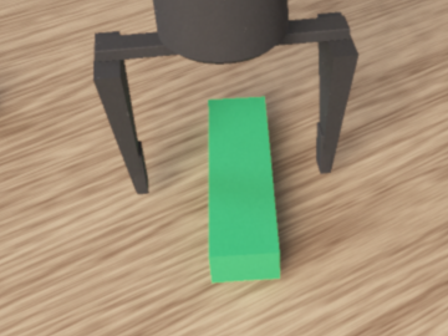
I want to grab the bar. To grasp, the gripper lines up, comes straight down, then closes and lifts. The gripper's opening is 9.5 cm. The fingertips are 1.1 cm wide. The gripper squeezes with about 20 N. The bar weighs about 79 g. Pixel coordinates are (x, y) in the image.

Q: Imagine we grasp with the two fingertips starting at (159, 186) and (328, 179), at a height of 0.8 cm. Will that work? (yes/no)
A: yes
